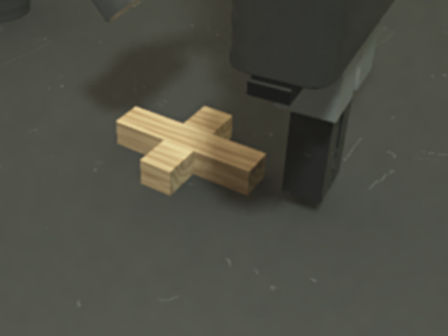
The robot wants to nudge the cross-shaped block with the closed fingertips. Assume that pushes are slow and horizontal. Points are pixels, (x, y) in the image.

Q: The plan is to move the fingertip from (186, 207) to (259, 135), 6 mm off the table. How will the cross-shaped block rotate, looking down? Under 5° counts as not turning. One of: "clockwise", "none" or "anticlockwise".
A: anticlockwise
